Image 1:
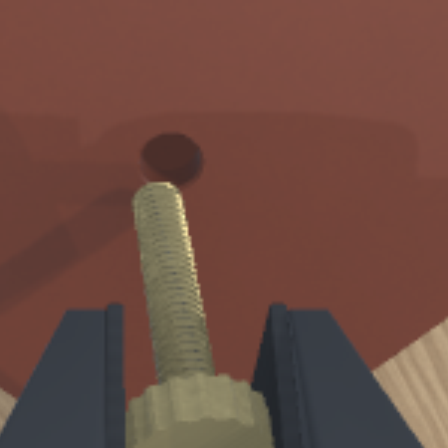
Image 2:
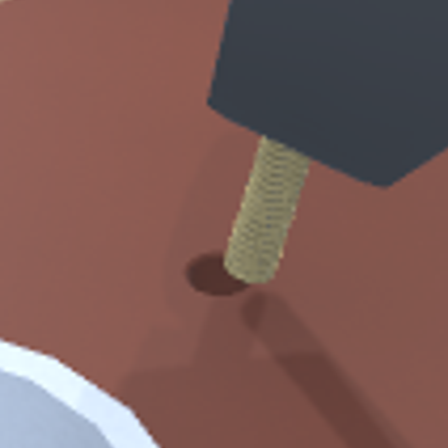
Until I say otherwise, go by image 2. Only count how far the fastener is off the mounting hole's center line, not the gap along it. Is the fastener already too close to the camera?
Yes
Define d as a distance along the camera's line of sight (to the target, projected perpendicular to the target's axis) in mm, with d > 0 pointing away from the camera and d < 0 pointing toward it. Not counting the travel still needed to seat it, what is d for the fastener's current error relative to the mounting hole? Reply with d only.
-2
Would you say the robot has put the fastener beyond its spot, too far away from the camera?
No
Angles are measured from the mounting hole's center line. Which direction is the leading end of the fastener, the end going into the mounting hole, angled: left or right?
left
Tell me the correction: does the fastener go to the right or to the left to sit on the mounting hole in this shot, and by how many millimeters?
To the left, 3 millimeters
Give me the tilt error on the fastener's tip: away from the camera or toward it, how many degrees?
Toward the camera, 3°
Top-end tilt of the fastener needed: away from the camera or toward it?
The top end needs tilting 3° toward the camera.
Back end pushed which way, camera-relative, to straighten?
Toward the camera.
